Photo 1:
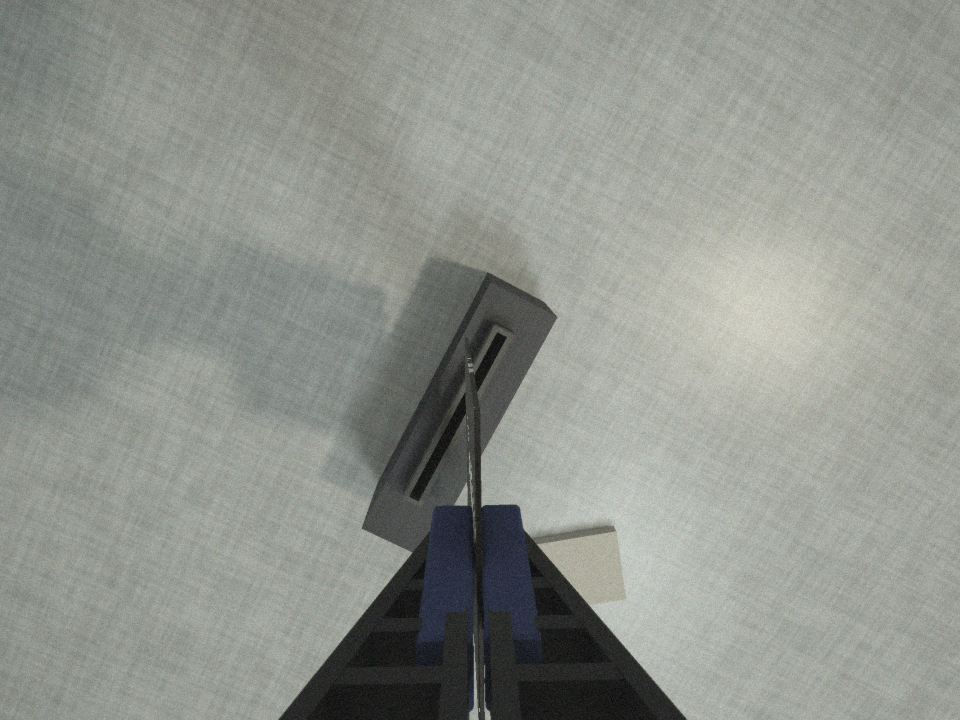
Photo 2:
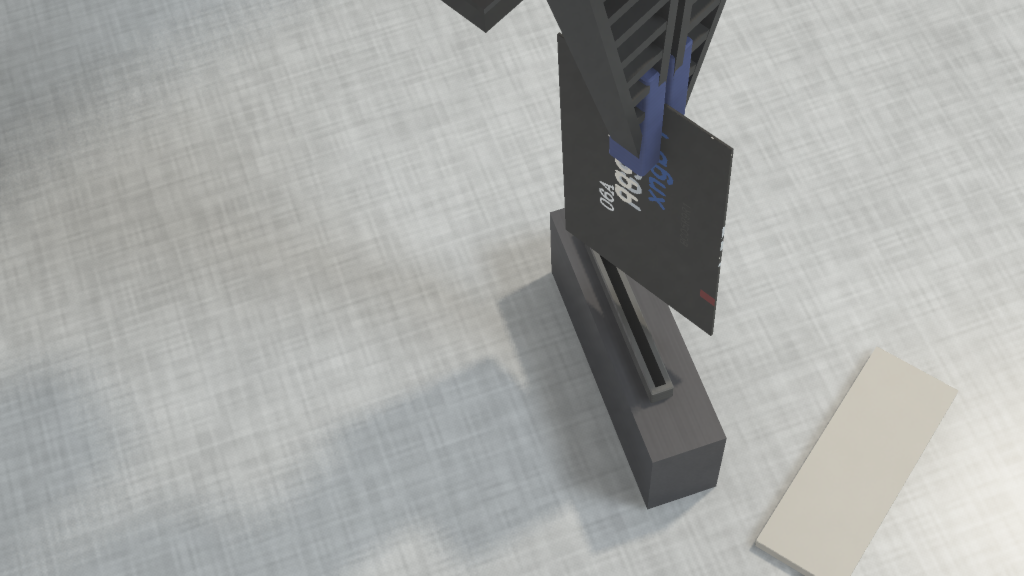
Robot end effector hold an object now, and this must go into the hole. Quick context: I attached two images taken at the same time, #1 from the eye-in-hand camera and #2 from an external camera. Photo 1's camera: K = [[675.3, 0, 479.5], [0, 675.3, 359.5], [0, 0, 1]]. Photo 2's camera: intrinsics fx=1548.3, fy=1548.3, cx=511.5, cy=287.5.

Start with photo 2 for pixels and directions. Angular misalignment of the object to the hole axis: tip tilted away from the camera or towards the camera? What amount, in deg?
towards, 3.0 degrees
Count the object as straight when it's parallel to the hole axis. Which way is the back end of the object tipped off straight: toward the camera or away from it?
The back end is tipped away from the camera.
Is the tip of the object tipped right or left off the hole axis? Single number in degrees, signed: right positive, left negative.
1.3
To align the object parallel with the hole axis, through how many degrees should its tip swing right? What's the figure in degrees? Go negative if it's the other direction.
-1.3
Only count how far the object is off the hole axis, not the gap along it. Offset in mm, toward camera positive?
-1.7 mm
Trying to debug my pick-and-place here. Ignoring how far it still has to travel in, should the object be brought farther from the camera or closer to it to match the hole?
Closer
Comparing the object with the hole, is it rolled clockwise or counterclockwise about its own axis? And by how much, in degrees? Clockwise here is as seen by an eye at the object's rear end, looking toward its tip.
counterclockwise, 28.4 degrees
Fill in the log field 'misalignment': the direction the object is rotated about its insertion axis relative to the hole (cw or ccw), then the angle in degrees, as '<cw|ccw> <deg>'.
ccw 28.4
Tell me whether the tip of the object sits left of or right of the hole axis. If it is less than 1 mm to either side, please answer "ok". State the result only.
right
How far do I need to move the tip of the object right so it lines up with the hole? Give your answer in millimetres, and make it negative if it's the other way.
-3.1
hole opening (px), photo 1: (456, 418)
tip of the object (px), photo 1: (467, 434)
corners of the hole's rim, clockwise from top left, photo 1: (497, 332), (507, 337), (418, 501), (408, 496)
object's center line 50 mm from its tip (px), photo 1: (473, 498)
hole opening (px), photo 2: (625, 302)
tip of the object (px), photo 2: (637, 281)
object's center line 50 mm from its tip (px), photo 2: (640, 178)
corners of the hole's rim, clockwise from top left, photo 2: (586, 225), (596, 221), (666, 384), (655, 387)
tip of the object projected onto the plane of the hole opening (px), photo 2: (636, 297)
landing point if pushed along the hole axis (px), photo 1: (468, 423)
